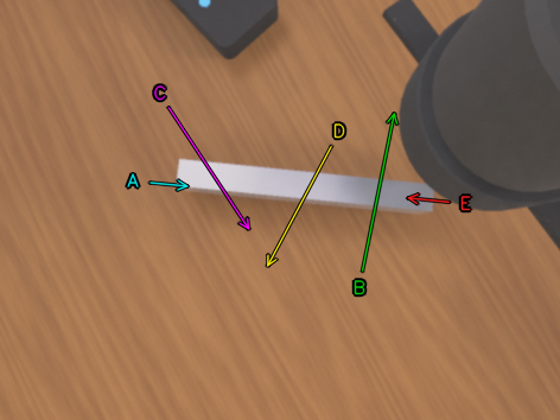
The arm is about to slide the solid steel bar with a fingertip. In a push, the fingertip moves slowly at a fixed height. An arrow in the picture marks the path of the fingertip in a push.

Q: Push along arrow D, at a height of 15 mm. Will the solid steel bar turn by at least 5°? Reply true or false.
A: true
